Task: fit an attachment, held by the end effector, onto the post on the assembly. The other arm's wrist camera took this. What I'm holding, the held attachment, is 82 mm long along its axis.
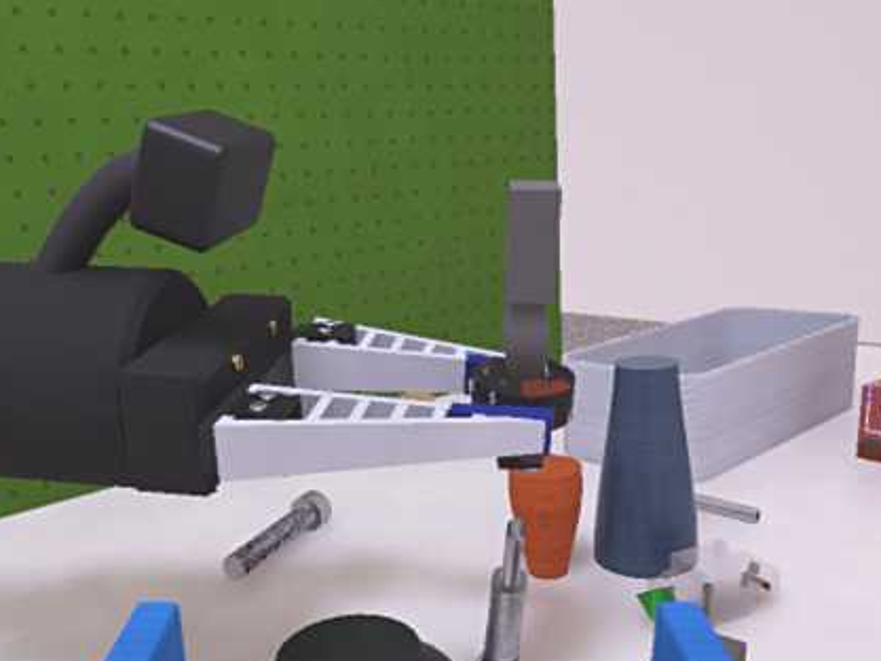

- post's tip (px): [516, 526]
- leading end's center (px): [518, 453]
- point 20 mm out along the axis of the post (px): [523, 469]
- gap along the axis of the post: 0.0249 m
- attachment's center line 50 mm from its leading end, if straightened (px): [537, 296]
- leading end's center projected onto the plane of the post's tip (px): [510, 525]
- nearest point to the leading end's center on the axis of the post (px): [524, 454]

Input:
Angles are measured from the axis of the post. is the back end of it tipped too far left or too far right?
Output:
left

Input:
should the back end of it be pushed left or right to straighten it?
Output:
right

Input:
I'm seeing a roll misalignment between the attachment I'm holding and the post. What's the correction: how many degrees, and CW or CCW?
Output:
5° CW

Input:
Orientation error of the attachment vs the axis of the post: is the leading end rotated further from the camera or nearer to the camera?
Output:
further

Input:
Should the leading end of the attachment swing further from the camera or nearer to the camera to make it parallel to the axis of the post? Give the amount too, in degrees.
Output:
nearer, 7°

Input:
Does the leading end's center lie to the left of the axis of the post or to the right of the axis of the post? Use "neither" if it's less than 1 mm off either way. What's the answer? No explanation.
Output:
left

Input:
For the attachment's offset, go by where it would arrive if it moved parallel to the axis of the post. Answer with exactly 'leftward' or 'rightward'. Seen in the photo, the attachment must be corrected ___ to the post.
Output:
rightward

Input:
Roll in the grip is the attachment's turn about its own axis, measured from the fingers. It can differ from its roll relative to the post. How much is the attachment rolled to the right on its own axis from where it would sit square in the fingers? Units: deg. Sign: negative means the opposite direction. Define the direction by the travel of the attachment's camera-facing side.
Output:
5
